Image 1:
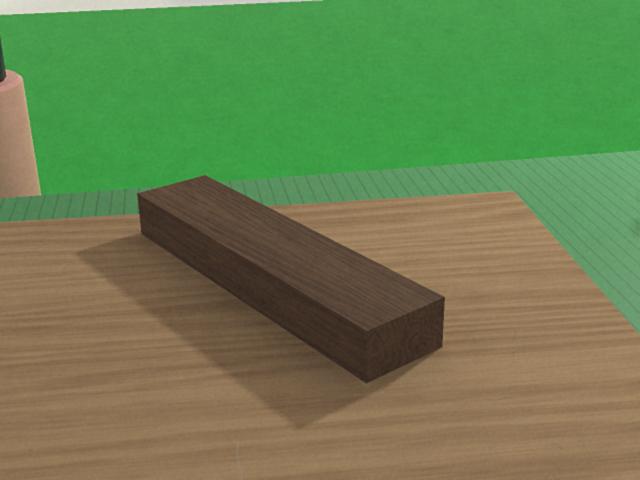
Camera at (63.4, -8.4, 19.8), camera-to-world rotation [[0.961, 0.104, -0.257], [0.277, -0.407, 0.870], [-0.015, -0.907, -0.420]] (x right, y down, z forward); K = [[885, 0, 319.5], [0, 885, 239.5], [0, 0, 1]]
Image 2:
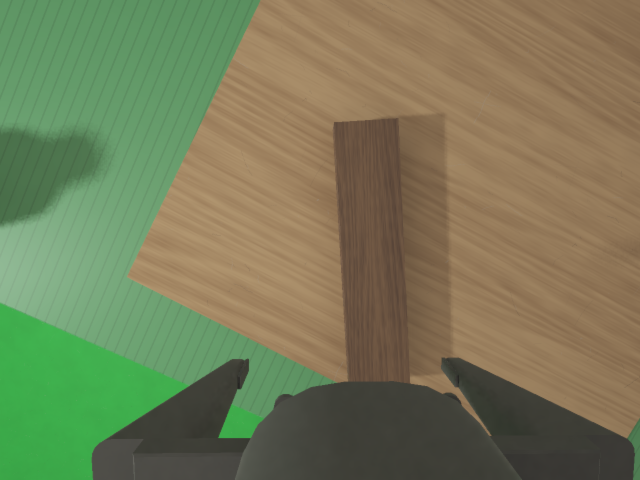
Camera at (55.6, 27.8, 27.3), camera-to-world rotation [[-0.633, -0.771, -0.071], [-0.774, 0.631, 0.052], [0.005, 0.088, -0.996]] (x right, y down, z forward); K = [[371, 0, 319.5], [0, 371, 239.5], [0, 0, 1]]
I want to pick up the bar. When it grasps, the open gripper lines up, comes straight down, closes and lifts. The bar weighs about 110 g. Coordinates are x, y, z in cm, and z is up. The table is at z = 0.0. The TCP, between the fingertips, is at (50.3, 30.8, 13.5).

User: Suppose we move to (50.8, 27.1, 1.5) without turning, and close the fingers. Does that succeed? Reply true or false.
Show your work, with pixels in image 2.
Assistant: Open fingertips: (316, 254) and (422, 253)
Their height above the table: 1.5 cm
Way in: clear.
The fingers overlap it by 0.9 cm from their tips.
Width at the pads: 4.2 cm
Once gripped, the pads press on it head-on.
Weight: about 110 g
Center of mass: (371, 257), 0.3 cm horizontally from the middle of where it's gripped
The pads can hold that.
Answer: true
